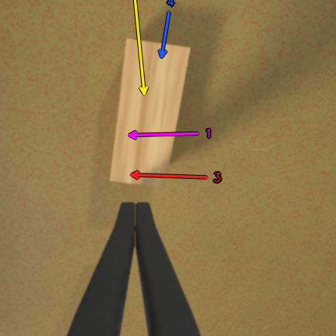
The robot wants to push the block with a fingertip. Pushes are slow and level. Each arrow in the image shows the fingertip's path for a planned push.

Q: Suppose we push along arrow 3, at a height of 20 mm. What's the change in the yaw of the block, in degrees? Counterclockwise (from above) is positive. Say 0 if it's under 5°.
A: -32
